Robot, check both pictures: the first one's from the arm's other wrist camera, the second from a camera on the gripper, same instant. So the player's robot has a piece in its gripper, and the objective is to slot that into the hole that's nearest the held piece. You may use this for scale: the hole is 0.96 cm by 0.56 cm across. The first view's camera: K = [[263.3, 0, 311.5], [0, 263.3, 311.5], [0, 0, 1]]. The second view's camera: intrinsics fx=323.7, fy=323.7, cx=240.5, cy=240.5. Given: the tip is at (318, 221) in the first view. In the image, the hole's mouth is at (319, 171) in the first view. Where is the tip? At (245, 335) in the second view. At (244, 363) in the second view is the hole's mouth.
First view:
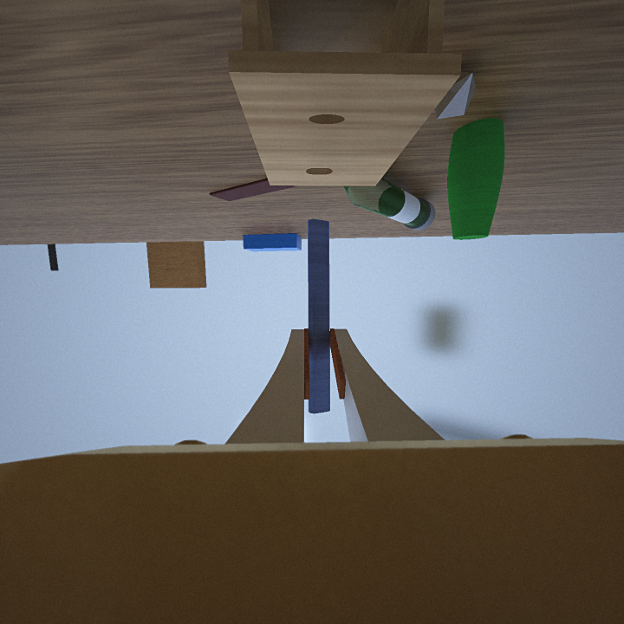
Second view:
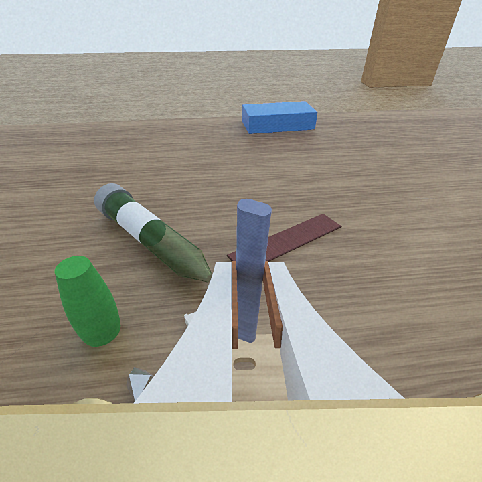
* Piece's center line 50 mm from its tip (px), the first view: (319, 357)
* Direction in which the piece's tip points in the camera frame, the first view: [0.00, -1.00, 0.03]
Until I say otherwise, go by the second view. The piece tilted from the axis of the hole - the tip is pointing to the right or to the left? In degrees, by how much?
Left, 1°
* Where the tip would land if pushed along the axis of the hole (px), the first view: (318, 174)
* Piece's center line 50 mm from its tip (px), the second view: (250, 257)
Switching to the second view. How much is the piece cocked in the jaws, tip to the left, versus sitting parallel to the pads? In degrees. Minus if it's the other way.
0
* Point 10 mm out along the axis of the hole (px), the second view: (244, 351)
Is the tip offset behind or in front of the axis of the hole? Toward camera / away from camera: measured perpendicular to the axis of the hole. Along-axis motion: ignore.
Behind
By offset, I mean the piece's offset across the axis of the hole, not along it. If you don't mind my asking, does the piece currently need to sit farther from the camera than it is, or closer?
closer
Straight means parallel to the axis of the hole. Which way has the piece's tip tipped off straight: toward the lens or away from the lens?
Away from the lens, by 9°.
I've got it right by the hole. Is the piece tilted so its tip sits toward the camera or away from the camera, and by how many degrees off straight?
Tip away from the camera, 9°
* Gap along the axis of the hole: 1.7 cm
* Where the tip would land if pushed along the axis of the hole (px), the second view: (244, 358)
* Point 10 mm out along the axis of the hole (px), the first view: (319, 200)
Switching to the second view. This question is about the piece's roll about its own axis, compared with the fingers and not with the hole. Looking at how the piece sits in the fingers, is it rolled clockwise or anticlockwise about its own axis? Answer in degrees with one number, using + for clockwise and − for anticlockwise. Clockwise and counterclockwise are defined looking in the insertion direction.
22
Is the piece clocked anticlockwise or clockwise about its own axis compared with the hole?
Clockwise
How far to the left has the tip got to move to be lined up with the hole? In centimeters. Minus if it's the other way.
0.0
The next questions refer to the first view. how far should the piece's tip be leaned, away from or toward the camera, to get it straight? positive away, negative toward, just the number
-9°
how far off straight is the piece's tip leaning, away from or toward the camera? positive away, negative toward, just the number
+9°
